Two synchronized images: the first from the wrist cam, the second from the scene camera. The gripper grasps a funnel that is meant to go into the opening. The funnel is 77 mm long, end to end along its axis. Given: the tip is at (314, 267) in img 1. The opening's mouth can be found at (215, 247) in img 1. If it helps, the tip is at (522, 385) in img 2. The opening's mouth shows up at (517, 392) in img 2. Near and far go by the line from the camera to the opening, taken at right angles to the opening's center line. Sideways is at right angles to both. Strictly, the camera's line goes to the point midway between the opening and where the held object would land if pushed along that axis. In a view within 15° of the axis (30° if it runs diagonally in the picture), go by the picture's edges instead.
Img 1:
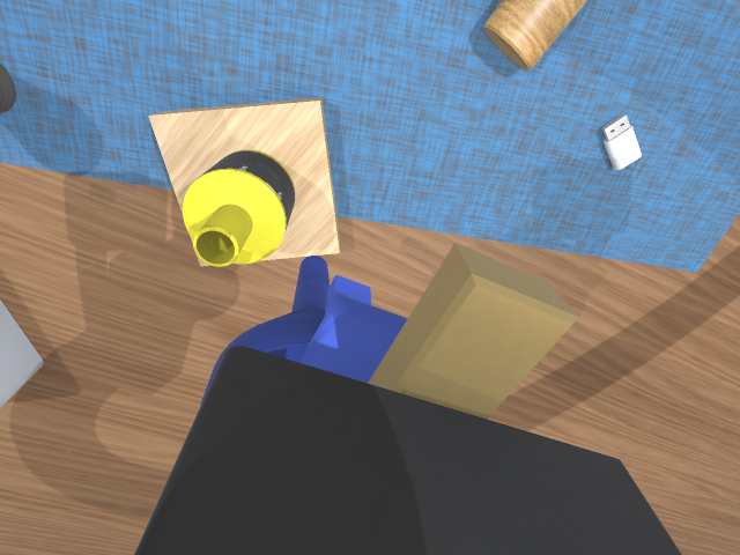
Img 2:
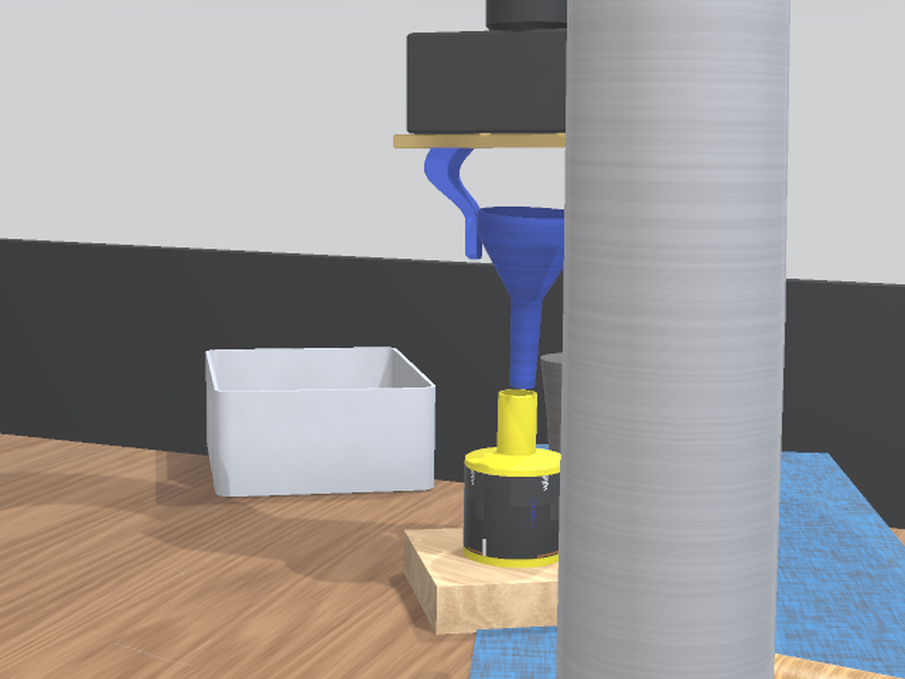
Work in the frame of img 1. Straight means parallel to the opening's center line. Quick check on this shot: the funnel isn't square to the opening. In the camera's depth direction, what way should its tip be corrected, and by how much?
Toward the camera, 2°

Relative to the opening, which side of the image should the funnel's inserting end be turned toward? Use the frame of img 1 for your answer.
Right
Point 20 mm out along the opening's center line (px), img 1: (199, 271)
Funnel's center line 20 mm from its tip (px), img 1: (313, 293)
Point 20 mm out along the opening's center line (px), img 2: (518, 351)
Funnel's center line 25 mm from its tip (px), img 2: (525, 330)
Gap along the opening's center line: 10.9 mm
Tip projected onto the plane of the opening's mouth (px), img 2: (521, 409)
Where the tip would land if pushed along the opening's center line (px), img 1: (315, 255)
